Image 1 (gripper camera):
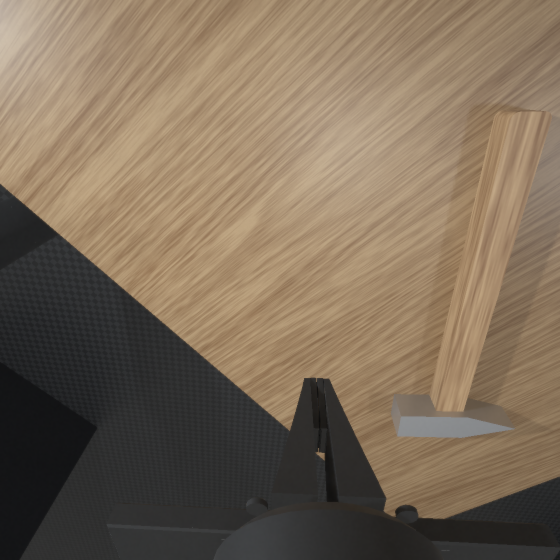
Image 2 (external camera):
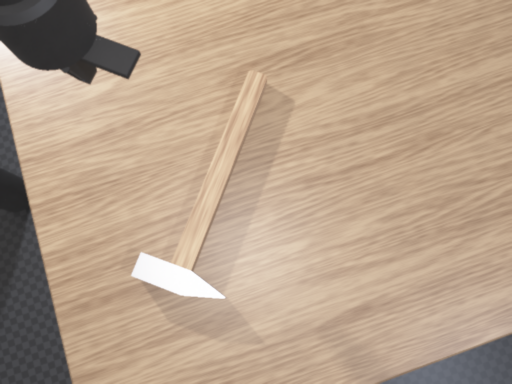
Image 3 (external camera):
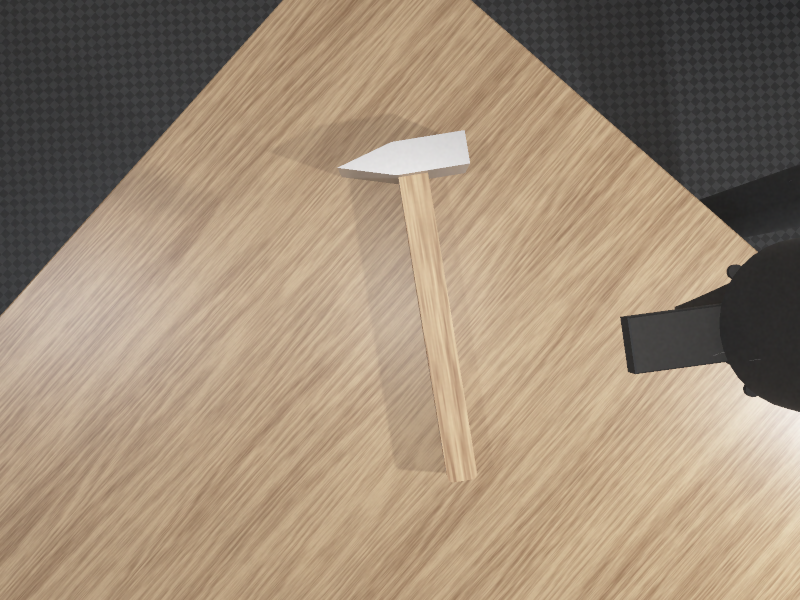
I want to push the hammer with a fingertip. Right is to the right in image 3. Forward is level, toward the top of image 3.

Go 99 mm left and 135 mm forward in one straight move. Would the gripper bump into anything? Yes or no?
No
